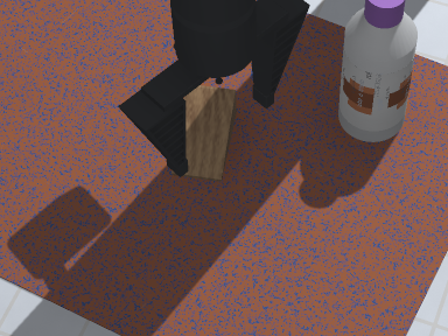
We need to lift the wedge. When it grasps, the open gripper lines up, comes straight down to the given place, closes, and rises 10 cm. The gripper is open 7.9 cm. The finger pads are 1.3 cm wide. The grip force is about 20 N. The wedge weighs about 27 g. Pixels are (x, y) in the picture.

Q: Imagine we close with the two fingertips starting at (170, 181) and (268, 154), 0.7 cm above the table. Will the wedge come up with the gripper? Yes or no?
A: No
